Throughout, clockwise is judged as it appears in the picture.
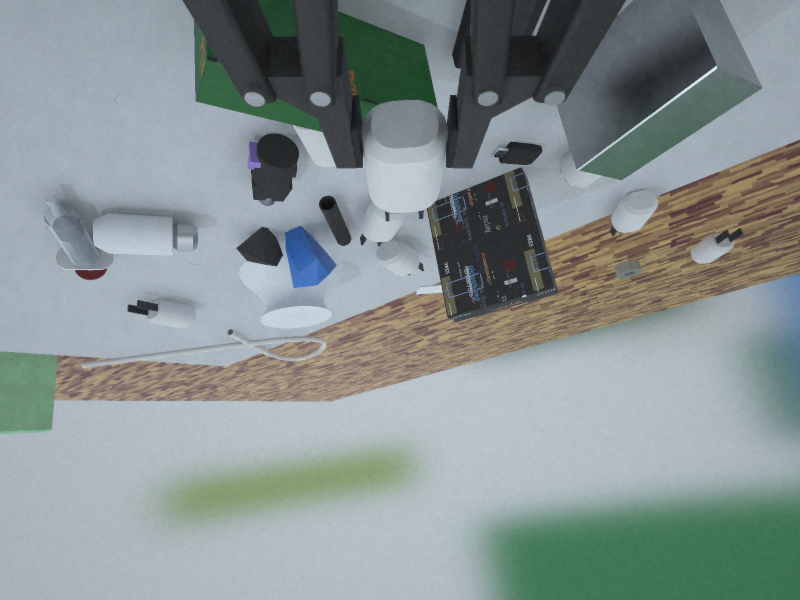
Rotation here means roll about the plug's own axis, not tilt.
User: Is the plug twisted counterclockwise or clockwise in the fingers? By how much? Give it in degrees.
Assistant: 5° counterclockwise

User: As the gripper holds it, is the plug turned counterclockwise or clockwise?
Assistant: counterclockwise

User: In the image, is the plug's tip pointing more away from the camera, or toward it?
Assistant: away
